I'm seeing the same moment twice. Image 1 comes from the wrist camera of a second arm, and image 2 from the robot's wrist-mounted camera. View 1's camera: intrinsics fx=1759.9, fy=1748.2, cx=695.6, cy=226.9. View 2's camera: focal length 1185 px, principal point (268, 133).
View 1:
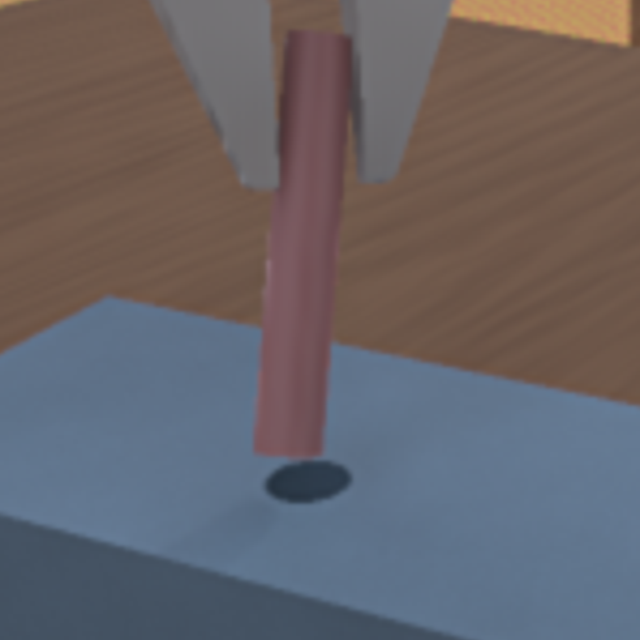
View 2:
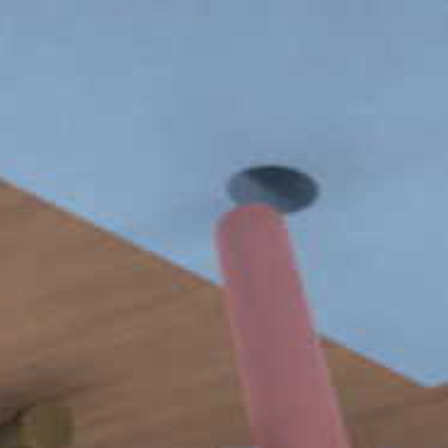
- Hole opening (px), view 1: (307, 481)
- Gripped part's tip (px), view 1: (287, 453)
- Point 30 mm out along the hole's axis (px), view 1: (289, 239)
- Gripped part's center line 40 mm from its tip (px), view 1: (315, 102)
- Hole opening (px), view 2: (272, 191)
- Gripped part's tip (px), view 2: (250, 232)
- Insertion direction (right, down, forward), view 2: [0.04, -0.82, 0.57]
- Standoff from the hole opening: 4.6 mm
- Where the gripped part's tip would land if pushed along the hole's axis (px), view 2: (252, 195)
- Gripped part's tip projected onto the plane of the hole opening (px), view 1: (290, 488)
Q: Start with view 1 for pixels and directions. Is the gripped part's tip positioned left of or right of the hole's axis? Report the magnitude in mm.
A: Left, 2.0 mm
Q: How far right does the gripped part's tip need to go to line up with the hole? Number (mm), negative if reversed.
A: 2.0
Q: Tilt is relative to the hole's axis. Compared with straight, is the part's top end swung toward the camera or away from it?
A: The top end is swung away from the camera.
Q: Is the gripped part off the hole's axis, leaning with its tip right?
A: No
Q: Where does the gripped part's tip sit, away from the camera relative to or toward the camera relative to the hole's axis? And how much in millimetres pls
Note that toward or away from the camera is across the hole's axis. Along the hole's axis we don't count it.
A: Toward, 1.3 mm
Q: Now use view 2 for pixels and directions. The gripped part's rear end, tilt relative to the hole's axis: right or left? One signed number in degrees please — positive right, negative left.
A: 10.9
